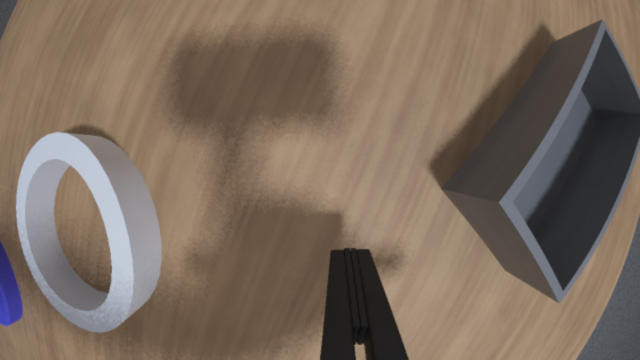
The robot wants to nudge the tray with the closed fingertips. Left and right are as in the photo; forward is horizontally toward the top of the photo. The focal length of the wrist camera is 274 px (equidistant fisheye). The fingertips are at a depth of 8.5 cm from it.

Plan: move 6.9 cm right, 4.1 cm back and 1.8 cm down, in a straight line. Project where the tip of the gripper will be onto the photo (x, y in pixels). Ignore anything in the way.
(479, 313)

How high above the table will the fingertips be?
0.8 cm

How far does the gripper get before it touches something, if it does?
All the way
